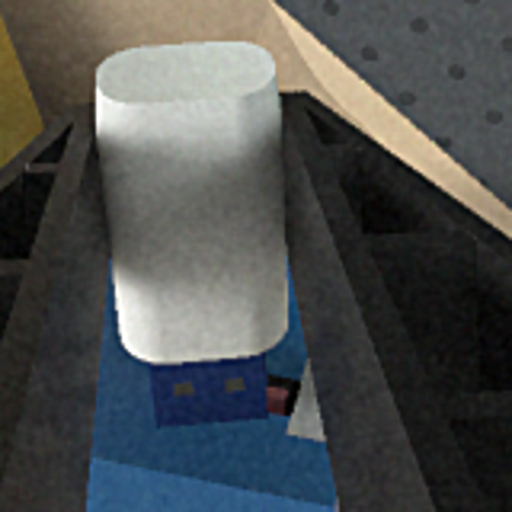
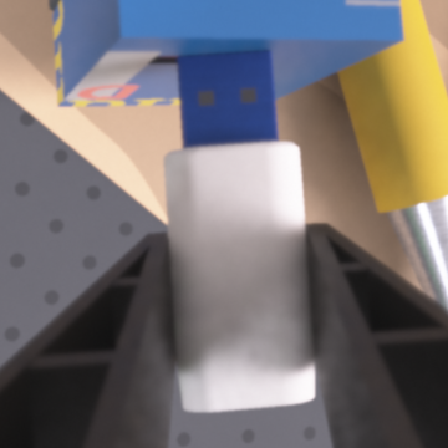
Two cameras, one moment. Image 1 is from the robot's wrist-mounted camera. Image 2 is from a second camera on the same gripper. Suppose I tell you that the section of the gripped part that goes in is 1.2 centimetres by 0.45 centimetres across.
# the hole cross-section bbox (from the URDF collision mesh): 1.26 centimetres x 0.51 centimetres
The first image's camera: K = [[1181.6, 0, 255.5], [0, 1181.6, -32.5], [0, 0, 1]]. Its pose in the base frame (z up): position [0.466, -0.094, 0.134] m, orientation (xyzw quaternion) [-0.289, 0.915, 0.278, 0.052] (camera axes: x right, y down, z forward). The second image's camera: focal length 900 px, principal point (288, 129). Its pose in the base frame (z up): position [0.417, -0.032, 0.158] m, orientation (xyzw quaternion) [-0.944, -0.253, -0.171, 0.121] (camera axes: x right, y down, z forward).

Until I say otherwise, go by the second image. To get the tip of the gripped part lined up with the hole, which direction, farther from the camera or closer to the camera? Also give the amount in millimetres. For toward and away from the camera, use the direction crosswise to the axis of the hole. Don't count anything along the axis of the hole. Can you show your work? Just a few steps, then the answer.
The second image: leading end at (224, 55), hole at (198, 60)
The first image: leading end at (211, 407), hole at (241, 388)
Let g be the gap along the axis, d the offset away from the second image's camera, and s the offset to the right in the second image
s ≈ 3.4 mm
In the second image it looks -0.3 mm out along the axis: 0.98 g + 0.2 d = -0.3
In the first image it looks -1.7 mm out along the axis: 0.66 g + 0.75 d = -1.7
Solving: g = 0.2 mm, d = -2.4 mm
Answer: 2.4 mm farther
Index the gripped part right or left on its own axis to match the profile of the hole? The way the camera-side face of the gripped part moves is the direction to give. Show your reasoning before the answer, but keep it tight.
Across its leading end, its midline runs from (177, 58) to (271, 52)
Matched to the hole, that would run from (179, 55) to (267, 56)
So it's rolled about 19° left
Answer: Right
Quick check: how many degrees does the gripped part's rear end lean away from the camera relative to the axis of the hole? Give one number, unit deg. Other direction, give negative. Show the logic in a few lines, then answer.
If it were straight, the gripped part would be seen about 78° from end-on
It's seen about 78° from end-on
Its rear end leans 78 - 78 = 0°
Answer: 0
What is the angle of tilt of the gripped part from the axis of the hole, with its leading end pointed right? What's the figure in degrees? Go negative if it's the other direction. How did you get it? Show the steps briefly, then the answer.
Leading end at (224, 55)
30 mm back along its center line: (241, 292)
If it were straight, that would be at (242, 292)
The difference has a component of 0.8 px left
At about 8.05 px/mm, that's 0.8 / 8.05 = 0.1 mm
Its rear end leans asin(0.1 / 30) = 0° that way
Answer: 0
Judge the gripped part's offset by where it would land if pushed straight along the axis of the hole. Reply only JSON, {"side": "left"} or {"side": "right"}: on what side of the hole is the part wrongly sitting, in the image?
{"side": "right"}
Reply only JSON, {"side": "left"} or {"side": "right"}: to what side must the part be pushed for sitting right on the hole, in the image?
{"side": "left"}
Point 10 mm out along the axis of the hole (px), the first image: (237, 321)
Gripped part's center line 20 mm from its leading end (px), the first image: (200, 267)
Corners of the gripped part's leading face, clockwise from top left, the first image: (154, 396), (264, 386), (268, 420), (155, 430)
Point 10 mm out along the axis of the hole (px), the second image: (203, 135)
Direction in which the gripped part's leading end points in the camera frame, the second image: [-0.08, -0.99, 0.12]
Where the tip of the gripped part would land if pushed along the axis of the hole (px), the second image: (224, 54)
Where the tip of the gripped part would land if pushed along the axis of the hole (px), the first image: (211, 409)
